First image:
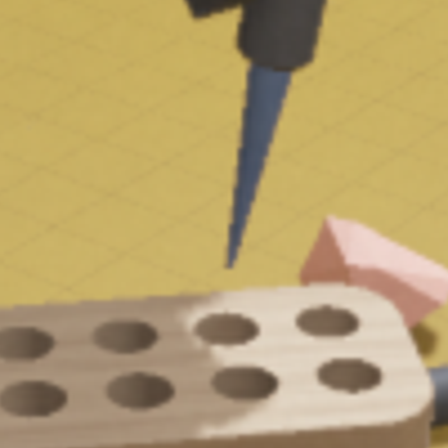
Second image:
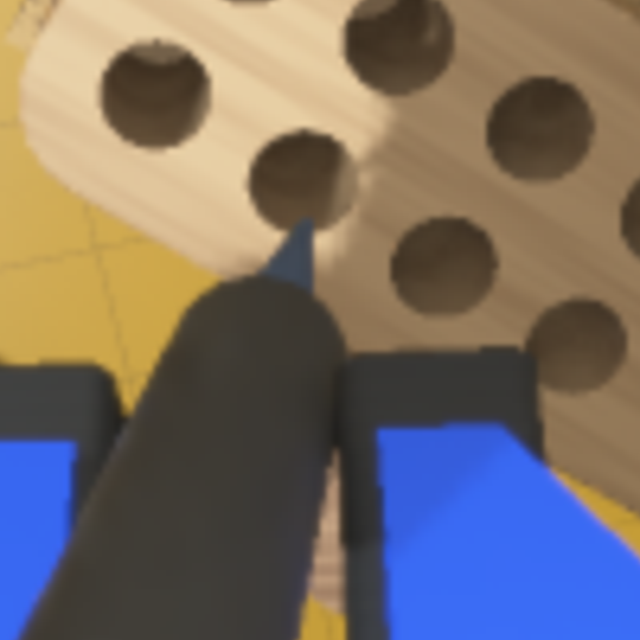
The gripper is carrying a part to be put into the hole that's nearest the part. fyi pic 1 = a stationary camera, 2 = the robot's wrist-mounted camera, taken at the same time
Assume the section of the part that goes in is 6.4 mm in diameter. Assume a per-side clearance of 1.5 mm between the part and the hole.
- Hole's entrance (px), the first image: [227, 329]
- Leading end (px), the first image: [229, 266]
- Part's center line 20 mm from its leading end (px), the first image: [256, 135]
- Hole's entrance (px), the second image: [303, 183]
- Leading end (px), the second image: [305, 224]
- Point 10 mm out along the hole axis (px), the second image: [311, 221]
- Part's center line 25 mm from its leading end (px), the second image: [271, 323]
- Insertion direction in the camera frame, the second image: [-0.07, -0.38, 0.92]
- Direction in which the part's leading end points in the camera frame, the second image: [0.08, -0.31, 0.95]
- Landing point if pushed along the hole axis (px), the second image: [297, 187]
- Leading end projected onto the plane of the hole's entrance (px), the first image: [227, 327]
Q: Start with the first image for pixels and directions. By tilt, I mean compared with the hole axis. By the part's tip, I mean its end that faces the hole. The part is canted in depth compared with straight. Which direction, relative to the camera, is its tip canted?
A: Toward the camera
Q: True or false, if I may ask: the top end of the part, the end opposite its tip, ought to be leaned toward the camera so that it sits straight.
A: True
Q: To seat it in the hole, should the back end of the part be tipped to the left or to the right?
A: left
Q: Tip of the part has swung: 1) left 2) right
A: 1
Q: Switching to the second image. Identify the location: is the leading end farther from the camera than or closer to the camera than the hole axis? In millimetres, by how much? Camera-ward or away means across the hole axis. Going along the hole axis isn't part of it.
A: 0.3 mm farther
